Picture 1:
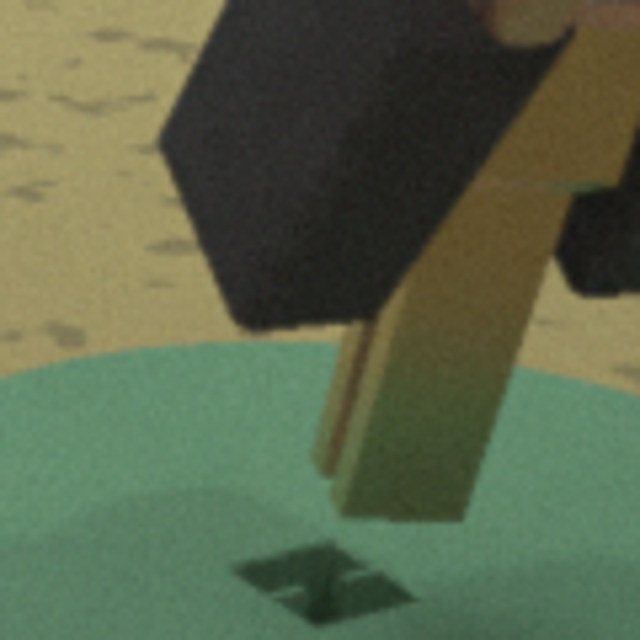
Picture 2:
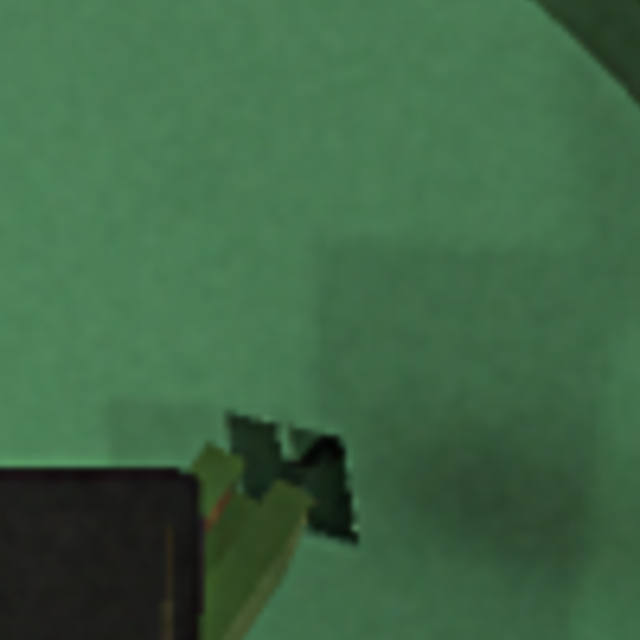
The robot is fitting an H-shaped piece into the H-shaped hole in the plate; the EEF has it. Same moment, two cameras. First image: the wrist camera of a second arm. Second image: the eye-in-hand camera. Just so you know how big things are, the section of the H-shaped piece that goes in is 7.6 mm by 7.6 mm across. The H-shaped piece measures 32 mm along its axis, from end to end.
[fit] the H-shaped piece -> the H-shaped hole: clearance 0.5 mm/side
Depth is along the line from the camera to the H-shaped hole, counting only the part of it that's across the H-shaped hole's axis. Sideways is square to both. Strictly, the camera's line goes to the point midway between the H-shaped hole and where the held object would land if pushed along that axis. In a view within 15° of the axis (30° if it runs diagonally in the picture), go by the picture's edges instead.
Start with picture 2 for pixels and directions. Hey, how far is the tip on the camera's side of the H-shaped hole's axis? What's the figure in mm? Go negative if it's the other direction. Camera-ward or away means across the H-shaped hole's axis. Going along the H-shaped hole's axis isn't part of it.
2.5

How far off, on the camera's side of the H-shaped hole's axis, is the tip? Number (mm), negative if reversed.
2.5

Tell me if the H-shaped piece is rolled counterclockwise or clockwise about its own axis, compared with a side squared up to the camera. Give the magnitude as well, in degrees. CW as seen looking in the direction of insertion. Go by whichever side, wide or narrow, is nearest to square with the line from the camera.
Counterclockwise, 10.3°

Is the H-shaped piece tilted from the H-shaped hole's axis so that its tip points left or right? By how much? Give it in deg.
Left, 4.8°

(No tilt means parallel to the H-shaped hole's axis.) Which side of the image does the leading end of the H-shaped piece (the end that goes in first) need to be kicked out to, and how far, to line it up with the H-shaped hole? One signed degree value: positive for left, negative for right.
-4.8°

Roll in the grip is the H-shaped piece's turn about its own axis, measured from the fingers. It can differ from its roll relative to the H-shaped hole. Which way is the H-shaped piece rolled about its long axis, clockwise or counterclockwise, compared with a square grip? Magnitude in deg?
Clockwise, 15.1°

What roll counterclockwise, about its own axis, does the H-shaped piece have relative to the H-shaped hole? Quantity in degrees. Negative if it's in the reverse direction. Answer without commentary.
-25.0

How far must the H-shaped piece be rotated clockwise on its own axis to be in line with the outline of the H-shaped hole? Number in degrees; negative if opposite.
-25.0
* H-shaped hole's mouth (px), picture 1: [325, 582]
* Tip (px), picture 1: [384, 489]
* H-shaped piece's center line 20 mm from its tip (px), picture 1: [476, 186]
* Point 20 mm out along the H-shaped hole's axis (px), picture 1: [386, 283]
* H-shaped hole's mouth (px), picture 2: [291, 480]
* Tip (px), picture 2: [247, 509]
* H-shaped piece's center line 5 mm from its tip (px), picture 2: [213, 558]
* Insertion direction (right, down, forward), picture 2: [0.51, -0.59, 0.63]
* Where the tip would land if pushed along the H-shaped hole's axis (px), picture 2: [297, 452]
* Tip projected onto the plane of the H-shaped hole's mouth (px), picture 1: [364, 579]

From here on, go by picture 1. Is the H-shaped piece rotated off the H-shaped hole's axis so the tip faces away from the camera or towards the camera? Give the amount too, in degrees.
Away, 4.3°

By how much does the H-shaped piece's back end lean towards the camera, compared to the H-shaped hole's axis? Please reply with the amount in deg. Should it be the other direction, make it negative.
4.3

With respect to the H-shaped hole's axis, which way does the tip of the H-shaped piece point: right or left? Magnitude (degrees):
Left, 4.1°
